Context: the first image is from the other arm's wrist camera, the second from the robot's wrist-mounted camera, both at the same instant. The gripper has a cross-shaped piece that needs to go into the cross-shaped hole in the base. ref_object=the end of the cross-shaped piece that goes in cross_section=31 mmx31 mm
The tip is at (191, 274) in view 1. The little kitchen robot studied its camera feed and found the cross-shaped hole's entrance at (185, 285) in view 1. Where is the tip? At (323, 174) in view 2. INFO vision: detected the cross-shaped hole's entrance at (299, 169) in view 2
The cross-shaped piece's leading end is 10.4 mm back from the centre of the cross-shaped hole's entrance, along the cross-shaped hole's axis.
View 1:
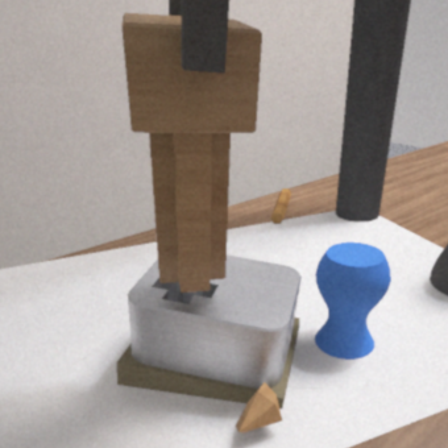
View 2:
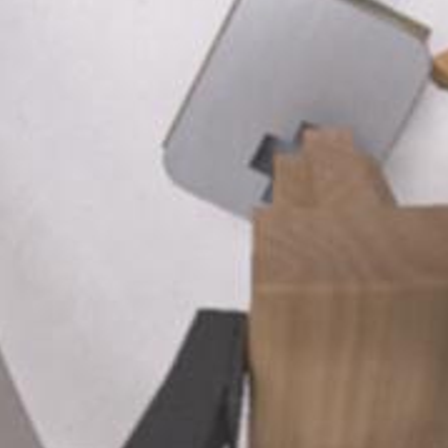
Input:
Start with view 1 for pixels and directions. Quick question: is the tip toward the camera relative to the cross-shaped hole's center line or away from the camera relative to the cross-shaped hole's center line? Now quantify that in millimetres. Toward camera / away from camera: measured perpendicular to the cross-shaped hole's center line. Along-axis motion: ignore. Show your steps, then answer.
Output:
View 1: tip at (191, 274), cross-shaped hole at (185, 285)
View 2: tip at (323, 174), cross-shaped hole at (299, 169)
Let g be the gap along the axis, d the offset away from view 1's camera, and s the offset to the right in view 1
s ≈ 3.0 mm
In view 1 it looks 5.3 mm out along the axis: 0.86 g + 0.52 d = 5.3
In view 2 it looks 7.3 mm across the axis (right is positive): -0.98 d + 0.18 s = 7.3
Solving: g = 10.3 mm, d = -6.9 mm
Answer: Toward, 6.9 mm
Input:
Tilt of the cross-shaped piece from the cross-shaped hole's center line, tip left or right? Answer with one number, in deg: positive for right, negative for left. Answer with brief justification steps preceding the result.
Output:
Tip at (191, 274)
50 mm back along its center line: (189, 174)
If it were straight, that would be at (193, 172)
The difference has a component of 3.6 px left
At about 2.4 px/mm, that's 3.6 / 2.4 = 1.5 mm
Its rear end leans asin(1.5 / 50) = 2° that way, so its tip points right
Answer: 2
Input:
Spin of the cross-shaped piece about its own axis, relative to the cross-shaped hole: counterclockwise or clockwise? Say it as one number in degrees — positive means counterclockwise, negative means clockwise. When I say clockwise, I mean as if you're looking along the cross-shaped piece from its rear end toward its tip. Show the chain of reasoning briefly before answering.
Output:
Across its tip, its midline runs from (161, 276) to (220, 273)
Matched to the cross-shaped hole, that would run from (163, 270) to (220, 279)
So it's rolled about 25° counterclockwise
Answer: 25
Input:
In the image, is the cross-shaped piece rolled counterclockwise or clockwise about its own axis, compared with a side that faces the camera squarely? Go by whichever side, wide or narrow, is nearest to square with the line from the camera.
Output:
Counterclockwise
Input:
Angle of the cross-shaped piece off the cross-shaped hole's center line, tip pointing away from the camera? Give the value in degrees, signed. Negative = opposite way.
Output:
3
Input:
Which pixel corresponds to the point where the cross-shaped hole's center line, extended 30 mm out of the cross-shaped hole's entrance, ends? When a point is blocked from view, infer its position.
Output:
(186, 231)
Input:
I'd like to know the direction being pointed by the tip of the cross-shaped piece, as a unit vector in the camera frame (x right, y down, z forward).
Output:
[-0.06, 0.81, 0.59]
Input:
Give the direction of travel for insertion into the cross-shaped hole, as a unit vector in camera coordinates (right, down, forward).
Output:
[-0.09, 0.84, 0.54]
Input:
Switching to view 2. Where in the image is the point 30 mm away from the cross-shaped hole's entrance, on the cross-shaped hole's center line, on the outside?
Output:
(301, 203)
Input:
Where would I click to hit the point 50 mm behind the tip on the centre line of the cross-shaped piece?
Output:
(342, 248)
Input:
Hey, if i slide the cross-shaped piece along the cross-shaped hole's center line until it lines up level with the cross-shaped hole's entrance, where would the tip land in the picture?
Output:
(321, 164)
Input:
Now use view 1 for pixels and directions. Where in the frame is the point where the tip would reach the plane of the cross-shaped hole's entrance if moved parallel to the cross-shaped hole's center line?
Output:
(191, 293)
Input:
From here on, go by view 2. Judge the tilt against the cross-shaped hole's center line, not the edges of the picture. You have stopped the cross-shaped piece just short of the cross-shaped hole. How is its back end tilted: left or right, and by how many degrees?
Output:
Right, 2°
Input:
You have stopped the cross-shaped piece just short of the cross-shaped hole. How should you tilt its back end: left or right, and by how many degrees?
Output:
Left, 2°
